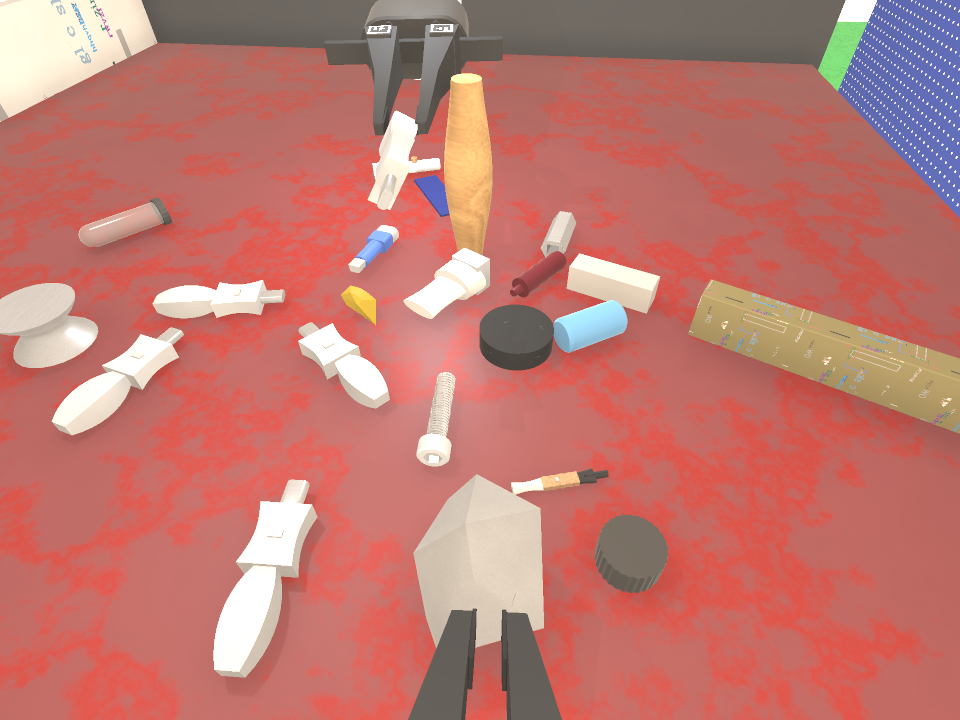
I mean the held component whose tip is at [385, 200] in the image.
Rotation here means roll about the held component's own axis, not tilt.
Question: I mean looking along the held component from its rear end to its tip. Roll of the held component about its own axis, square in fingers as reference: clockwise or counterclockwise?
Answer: Counterclockwise
